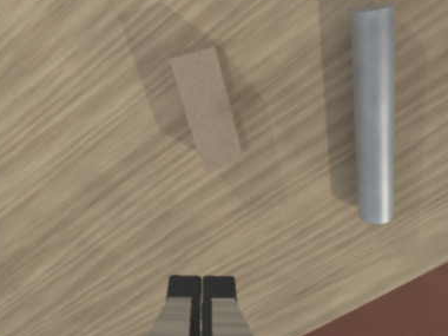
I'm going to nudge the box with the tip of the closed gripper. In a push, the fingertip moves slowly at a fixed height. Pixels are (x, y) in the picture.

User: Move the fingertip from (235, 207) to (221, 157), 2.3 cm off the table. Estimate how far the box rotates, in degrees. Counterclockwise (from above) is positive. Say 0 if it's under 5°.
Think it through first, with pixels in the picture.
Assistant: In the picture, it goes mostly up.
The center of mass is at (208, 107).
The push's line passes through the center of mass.
Pushing up, through the center of mass, slides it with almost no turn.
Answer: 0
